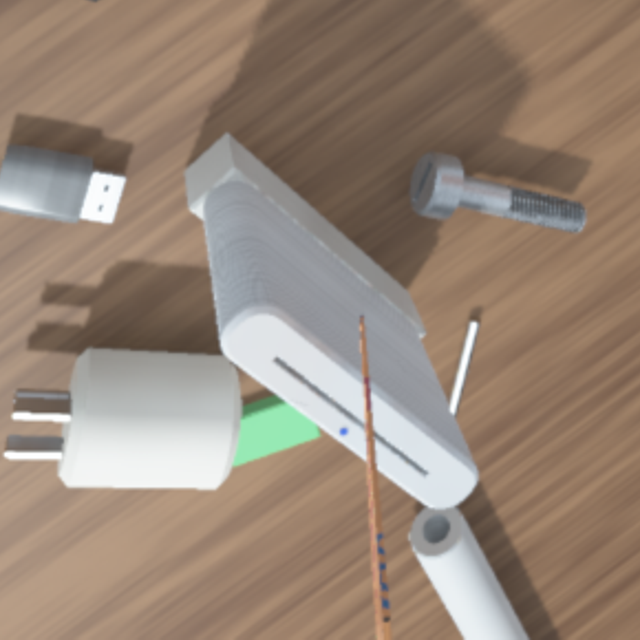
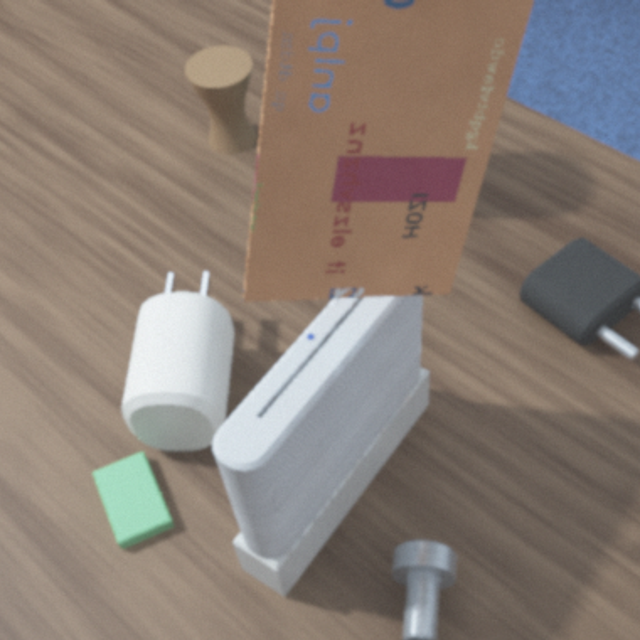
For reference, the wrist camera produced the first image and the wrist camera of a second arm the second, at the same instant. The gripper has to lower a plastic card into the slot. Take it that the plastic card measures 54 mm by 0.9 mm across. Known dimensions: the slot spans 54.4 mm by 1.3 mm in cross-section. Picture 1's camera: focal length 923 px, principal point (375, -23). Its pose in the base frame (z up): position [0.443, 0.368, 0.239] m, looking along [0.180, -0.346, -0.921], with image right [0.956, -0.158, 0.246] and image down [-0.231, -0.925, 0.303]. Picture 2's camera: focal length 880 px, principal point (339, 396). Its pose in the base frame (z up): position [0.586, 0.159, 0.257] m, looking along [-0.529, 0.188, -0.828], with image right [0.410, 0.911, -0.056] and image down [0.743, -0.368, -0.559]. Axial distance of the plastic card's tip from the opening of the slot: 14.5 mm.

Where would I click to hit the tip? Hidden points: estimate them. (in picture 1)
(367, 440)

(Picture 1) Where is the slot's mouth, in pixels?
(355, 420)

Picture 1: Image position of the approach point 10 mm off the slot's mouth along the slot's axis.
(366, 454)

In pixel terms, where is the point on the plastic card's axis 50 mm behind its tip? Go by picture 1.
(381, 617)

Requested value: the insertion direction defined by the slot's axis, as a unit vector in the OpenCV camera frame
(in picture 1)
[-0.25, -0.30, 0.92]

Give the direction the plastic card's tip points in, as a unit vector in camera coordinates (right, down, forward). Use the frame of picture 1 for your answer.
[-0.05, -0.05, 1.00]

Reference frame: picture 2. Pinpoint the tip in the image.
(349, 297)

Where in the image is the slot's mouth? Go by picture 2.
(322, 343)

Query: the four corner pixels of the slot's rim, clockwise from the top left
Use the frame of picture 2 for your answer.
(375, 278), (379, 279), (263, 415), (259, 412)

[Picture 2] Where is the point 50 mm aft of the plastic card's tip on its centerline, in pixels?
(388, 104)

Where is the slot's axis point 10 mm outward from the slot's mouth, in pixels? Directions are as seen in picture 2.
(319, 318)

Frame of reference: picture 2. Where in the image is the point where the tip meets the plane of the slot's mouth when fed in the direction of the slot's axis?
(352, 333)

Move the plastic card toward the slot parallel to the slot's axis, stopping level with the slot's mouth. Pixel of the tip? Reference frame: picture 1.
(352, 391)

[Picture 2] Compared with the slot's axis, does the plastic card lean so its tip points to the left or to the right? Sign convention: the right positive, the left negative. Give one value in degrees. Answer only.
-13

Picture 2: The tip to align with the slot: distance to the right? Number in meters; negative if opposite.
-0.0081

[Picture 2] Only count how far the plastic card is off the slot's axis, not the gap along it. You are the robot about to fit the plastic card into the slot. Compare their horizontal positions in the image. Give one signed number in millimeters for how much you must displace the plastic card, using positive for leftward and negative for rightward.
+8.1 mm

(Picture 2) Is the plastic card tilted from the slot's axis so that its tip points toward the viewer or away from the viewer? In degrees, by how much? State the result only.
Toward, 14°

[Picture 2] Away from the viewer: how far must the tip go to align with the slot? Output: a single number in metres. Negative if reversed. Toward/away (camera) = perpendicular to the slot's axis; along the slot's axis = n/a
-0.0022

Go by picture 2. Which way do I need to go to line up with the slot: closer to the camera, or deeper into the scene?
Closer to the camera.

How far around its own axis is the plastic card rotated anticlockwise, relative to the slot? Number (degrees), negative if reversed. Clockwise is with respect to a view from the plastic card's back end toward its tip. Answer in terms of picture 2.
-40

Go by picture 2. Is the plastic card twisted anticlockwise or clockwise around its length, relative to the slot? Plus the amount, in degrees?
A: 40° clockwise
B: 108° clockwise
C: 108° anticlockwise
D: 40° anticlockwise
A
